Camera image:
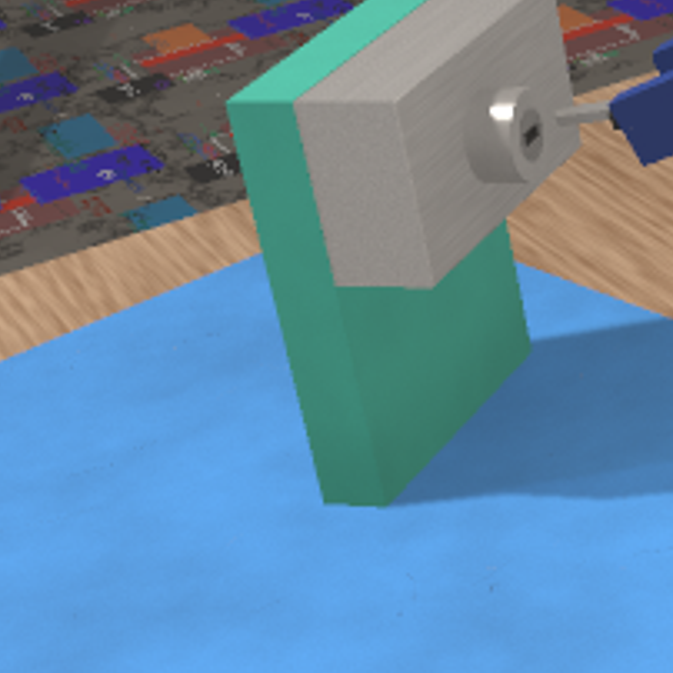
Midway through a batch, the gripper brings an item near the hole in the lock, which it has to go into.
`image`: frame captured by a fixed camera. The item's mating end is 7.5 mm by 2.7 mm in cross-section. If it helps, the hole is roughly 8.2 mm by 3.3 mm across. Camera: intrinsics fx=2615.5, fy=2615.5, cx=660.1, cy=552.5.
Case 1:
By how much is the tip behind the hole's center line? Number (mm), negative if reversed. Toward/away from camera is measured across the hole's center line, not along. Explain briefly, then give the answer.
Tip at (557, 116), hole at (531, 135)
Gap along the axis ≈ 8.2 mm
Pushed straight in, it lands at (528, 116)
Its miss has a component of 2.9 px toward the viewer
Scale that way ≈ 1.79 px/mm
Offset = 2.9 / 1.79 = 1.6 mm
Final answer: -1.6

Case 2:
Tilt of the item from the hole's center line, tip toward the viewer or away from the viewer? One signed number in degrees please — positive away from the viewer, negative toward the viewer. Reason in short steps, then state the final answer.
If it were straight, the item would be seen about 64° from end-on
It's seen about 45° from end-on
Its tail end leans 64 - 45 = 19° toward the viewer, so its tip points away from the viewer
Final answer: 19
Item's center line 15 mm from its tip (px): (600, 110)
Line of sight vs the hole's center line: 63°
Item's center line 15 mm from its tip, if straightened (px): (612, 116)
